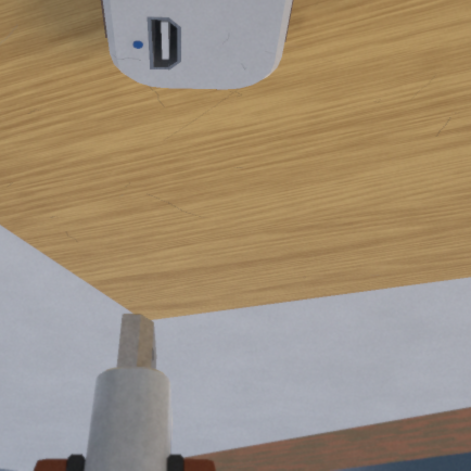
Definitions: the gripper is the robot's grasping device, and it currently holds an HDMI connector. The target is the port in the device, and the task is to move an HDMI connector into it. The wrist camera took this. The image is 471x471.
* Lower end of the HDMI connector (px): (140, 338)
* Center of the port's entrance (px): (164, 44)
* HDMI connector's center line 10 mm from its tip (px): (135, 405)
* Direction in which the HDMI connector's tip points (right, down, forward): [0.00, -0.64, 0.77]
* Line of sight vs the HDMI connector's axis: 61°
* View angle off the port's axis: 50°
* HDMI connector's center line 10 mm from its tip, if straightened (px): (136, 410)
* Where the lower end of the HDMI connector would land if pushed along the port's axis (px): (158, 55)

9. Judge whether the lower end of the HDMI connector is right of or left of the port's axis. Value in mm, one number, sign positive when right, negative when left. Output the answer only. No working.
-1.2

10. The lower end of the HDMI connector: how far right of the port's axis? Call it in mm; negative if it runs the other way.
-1.2

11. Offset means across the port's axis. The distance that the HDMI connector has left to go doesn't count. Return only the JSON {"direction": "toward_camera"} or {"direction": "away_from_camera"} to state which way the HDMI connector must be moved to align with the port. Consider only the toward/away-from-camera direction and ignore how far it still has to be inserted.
{"direction": "toward_camera"}

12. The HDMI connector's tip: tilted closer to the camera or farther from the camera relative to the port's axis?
Farther

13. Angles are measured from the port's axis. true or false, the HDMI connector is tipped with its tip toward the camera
false
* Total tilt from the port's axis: 13°
